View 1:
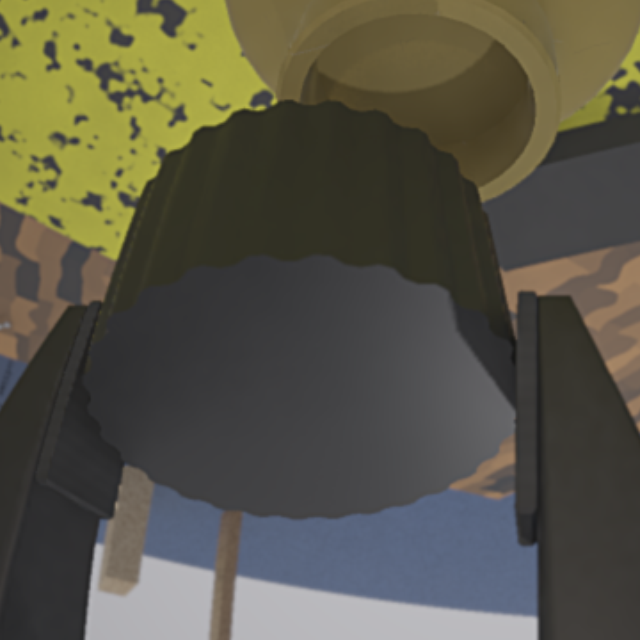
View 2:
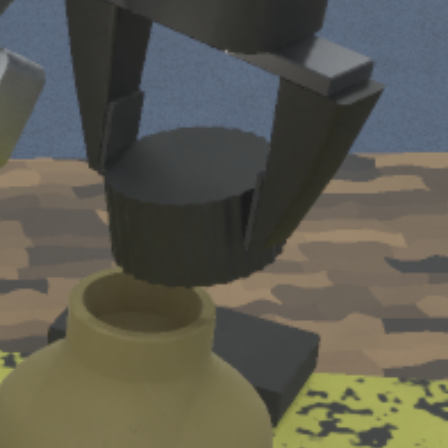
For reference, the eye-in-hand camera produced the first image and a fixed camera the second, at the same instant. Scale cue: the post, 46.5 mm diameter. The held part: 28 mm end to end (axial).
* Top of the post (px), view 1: (416, 116)
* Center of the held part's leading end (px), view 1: (310, 261)
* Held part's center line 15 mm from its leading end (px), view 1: (305, 340)
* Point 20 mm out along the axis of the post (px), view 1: (407, 204)
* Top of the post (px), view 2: (142, 301)
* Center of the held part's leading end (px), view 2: (198, 244)
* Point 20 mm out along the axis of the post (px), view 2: (147, 246)
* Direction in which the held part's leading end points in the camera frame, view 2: [0.15, 0.88, 0.46]
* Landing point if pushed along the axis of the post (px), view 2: (191, 313)
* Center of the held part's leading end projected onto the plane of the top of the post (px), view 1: (333, 150)

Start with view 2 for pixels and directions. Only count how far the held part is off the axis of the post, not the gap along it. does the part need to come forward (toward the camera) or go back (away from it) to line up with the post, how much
back, 4.1 mm

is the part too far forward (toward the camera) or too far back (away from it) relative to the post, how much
too far forward, 4.1 mm

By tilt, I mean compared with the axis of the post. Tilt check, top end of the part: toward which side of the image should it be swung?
Right
